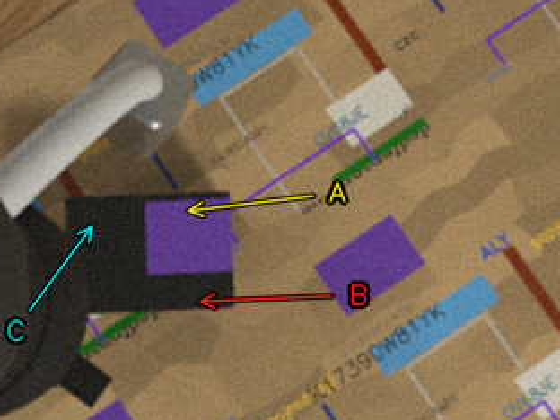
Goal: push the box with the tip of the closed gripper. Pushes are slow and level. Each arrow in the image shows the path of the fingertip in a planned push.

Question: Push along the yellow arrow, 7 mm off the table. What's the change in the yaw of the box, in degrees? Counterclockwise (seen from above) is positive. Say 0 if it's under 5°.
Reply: 21
